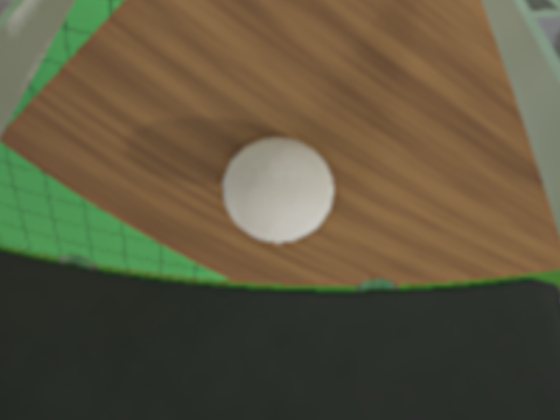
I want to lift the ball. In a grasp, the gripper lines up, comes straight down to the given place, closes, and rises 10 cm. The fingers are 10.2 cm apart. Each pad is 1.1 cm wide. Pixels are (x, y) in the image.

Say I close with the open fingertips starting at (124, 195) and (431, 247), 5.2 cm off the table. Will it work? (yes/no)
no
